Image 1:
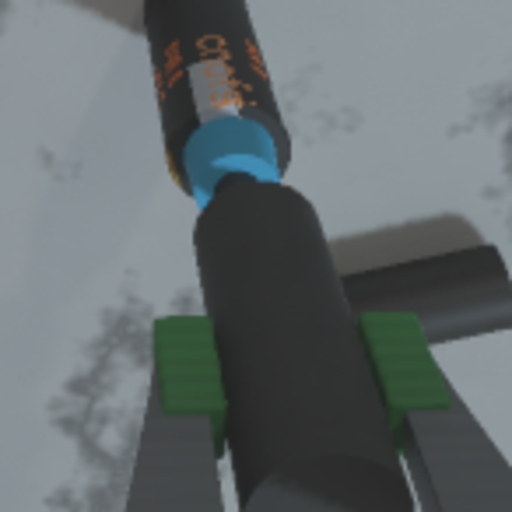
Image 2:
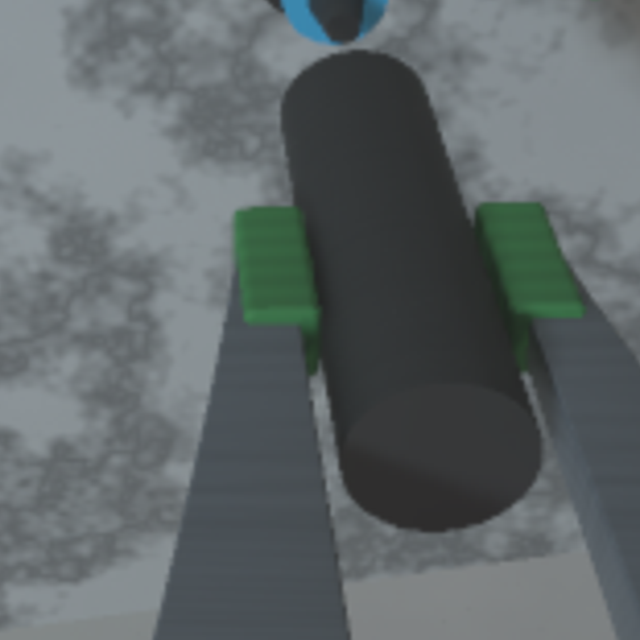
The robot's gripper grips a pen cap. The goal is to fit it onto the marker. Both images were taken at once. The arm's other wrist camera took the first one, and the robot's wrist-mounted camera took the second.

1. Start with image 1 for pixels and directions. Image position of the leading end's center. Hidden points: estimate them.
x=256, y=233
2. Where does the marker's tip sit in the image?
x=243, y=216
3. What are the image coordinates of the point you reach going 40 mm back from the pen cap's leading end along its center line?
x=307, y=437
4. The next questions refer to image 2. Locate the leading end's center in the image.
x=354, y=111
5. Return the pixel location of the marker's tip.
x=343, y=29
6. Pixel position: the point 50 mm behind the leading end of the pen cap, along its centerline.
x=436, y=440
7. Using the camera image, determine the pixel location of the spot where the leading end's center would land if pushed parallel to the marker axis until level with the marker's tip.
x=341, y=60
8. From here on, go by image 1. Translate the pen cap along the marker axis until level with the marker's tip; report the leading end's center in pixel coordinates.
x=245, y=190
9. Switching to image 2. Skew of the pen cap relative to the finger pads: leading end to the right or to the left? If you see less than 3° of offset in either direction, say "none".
none
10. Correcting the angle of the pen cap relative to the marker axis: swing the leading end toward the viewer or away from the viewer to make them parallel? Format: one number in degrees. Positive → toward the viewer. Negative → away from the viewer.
-1
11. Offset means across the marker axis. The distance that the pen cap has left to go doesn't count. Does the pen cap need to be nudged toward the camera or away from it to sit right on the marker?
Toward it
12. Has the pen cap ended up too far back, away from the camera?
Yes
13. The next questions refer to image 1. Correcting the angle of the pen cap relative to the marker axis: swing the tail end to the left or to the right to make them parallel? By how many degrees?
0°
